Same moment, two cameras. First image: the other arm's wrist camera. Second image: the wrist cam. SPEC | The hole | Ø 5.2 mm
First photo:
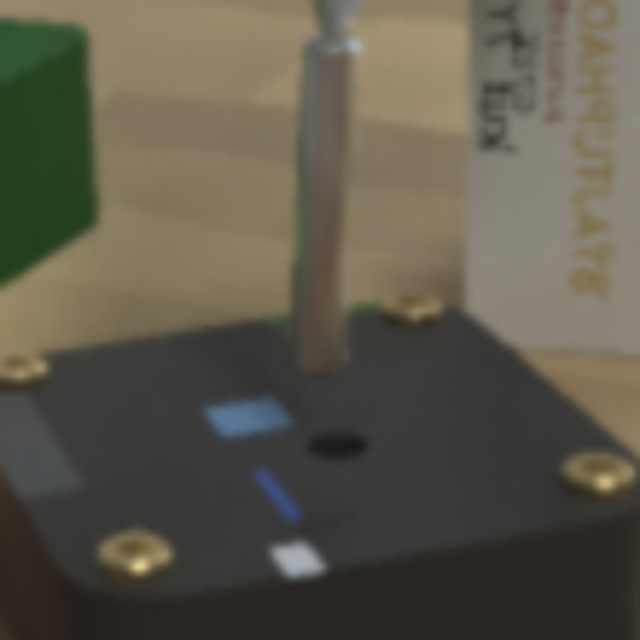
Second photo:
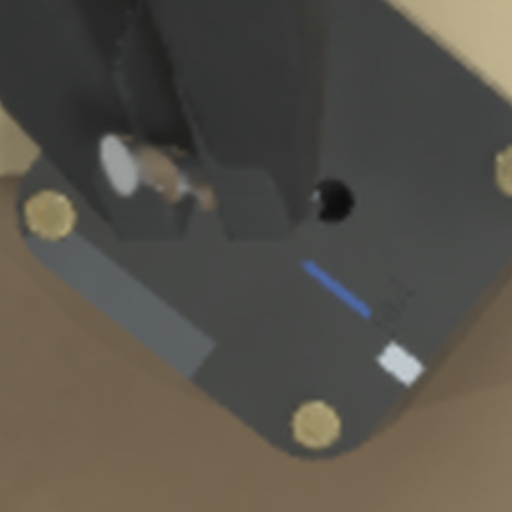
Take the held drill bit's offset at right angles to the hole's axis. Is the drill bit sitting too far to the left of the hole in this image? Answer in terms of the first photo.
Yes

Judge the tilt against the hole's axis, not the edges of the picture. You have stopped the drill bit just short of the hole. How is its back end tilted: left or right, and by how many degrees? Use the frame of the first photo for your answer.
Right, 4°
